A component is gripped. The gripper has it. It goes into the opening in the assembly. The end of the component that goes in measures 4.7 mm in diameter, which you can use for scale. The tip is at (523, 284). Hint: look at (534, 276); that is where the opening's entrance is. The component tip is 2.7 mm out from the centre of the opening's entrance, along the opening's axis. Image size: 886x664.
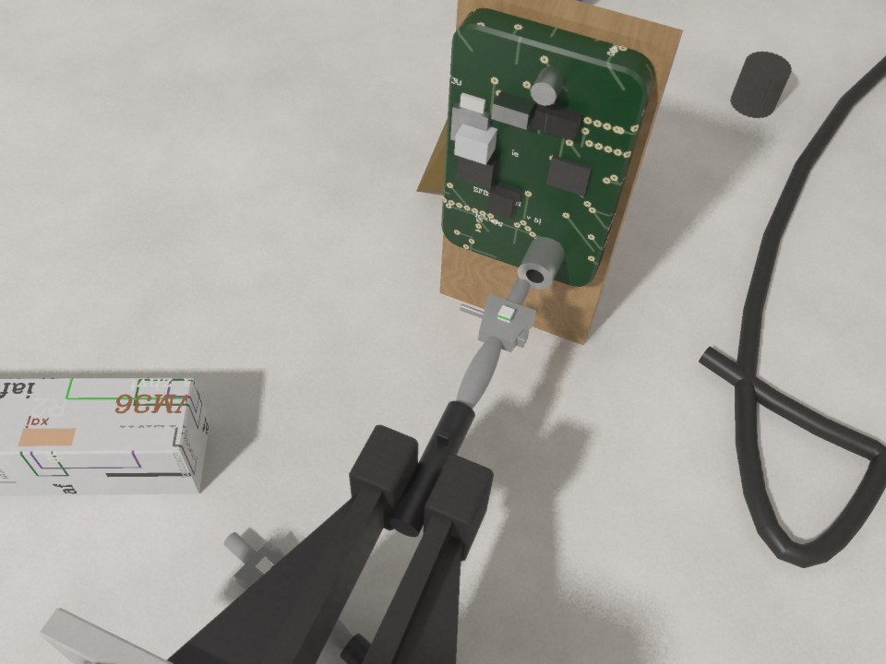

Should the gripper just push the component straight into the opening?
No. Shift the component 2 mm to the right and 2 mm toward the viewer. Then push it straight in.
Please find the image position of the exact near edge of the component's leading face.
(525, 279)
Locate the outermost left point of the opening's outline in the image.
(526, 272)
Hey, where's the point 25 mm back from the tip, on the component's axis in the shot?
(489, 352)
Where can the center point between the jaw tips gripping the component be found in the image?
(433, 468)
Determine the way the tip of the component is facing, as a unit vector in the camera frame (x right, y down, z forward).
[0.40, -0.73, 0.56]
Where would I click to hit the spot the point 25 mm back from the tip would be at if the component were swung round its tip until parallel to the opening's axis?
(489, 352)
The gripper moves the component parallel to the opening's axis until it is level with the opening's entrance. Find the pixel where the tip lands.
(526, 277)
